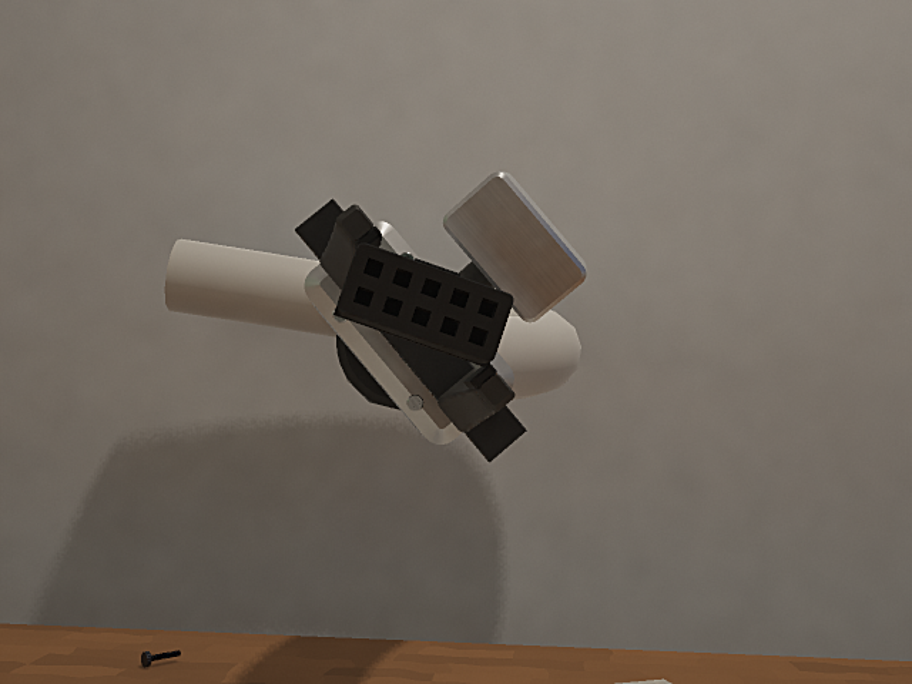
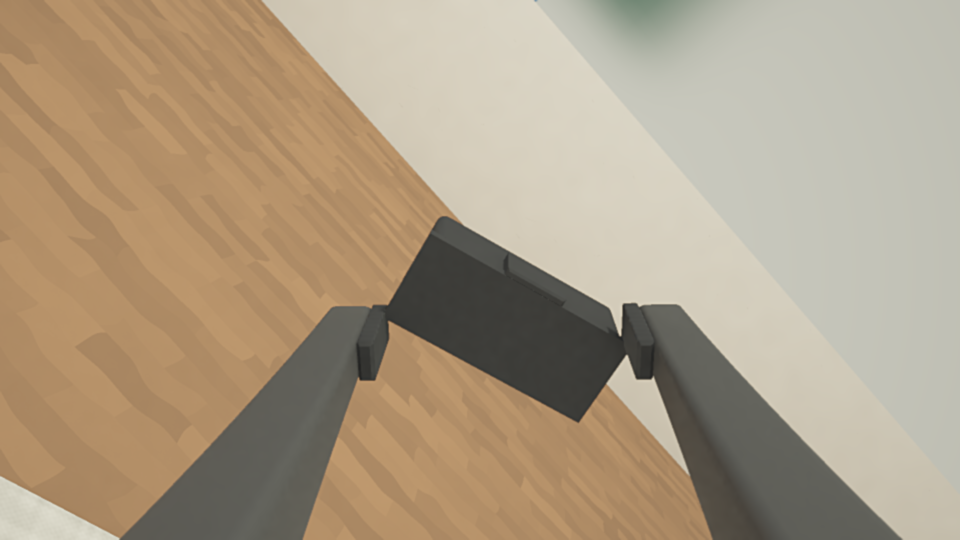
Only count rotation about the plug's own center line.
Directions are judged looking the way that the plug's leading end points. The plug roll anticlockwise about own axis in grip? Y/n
no

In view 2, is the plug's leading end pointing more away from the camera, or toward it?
away
